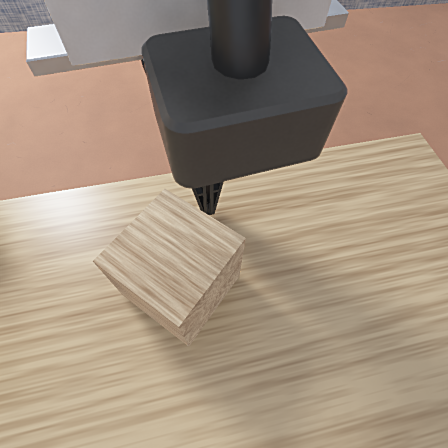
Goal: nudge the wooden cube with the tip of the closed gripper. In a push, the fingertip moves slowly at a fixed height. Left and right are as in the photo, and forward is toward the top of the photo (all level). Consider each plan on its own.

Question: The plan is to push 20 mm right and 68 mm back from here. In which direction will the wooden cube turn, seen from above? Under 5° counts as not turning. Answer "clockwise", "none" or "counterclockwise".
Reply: clockwise

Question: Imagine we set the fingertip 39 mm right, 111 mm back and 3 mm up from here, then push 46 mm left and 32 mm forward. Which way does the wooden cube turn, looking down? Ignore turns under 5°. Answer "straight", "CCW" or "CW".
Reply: CW

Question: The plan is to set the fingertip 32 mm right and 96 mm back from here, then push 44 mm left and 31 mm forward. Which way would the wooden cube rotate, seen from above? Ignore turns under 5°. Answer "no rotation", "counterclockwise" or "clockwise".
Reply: clockwise

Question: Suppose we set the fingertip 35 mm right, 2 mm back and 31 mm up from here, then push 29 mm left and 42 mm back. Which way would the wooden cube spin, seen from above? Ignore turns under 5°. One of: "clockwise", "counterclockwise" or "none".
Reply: clockwise

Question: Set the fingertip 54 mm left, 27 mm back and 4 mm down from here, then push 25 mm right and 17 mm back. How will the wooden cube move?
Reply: It slides along with almost no turn.

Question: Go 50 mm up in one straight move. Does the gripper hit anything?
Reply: No

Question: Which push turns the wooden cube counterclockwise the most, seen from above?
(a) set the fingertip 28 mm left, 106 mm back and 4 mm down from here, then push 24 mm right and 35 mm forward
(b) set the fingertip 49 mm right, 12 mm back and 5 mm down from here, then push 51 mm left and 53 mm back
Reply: (a)

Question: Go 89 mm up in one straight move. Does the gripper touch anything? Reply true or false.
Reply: false

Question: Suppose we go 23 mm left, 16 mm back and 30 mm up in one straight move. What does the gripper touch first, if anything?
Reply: The wooden cube
